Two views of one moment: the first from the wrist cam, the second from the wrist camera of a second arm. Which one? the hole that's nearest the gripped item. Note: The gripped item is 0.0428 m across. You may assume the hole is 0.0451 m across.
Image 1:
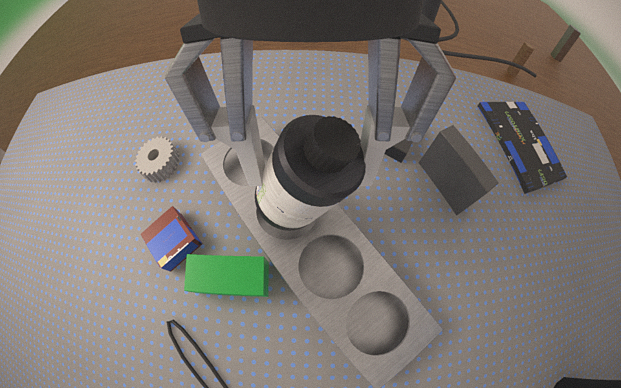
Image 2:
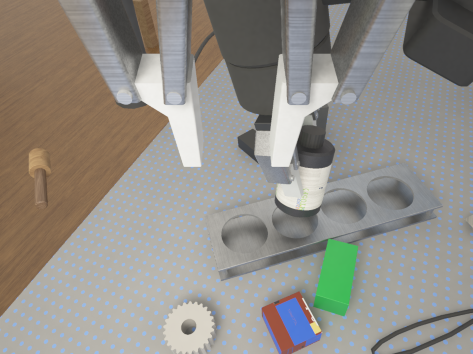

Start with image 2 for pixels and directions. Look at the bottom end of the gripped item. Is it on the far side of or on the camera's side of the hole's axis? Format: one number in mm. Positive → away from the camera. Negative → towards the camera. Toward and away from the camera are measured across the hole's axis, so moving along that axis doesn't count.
0.8

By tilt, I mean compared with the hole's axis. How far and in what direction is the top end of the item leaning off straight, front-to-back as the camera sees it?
18° away from the camera

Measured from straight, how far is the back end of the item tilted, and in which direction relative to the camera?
18°, away from the camera

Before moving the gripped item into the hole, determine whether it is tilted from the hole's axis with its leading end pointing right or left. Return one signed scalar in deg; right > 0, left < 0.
-6

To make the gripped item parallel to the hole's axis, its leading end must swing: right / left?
right
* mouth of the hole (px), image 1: [287, 209]
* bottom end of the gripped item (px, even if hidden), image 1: [286, 199]
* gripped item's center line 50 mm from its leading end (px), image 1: [314, 165]
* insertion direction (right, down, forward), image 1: [-0.02, 0.41, 0.91]
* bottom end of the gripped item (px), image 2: [296, 205]
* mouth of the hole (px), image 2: [294, 218]
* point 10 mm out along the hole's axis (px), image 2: [295, 212]
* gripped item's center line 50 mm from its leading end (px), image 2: [307, 157]
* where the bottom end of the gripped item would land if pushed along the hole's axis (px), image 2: [295, 218]
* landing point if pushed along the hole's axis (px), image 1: [288, 210]
